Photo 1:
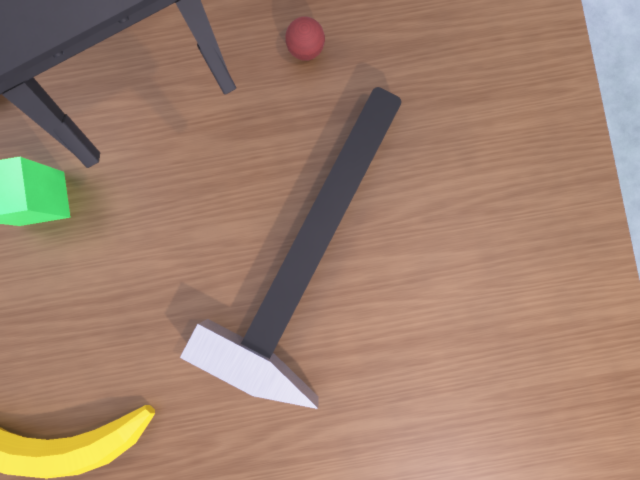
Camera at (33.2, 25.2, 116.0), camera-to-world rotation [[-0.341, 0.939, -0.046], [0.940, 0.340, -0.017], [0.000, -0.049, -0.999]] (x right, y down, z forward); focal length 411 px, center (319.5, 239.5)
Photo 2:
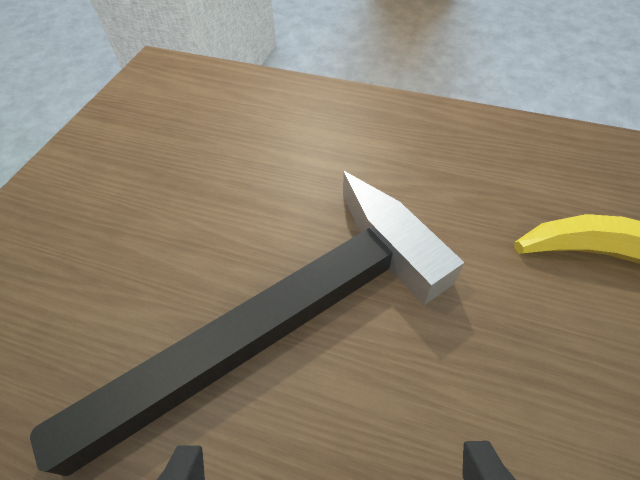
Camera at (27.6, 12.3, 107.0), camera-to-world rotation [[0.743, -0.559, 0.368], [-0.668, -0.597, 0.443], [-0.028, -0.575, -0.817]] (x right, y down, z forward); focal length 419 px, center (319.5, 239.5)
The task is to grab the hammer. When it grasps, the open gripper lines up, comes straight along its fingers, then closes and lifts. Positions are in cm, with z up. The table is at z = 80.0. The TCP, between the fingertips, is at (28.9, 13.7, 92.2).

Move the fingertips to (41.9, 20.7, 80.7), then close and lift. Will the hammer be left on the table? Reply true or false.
true

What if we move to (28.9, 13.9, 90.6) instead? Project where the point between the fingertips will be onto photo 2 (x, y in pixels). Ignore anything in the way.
(328, 462)

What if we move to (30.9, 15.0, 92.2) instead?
(349, 387)

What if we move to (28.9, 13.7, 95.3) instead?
(332, 444)
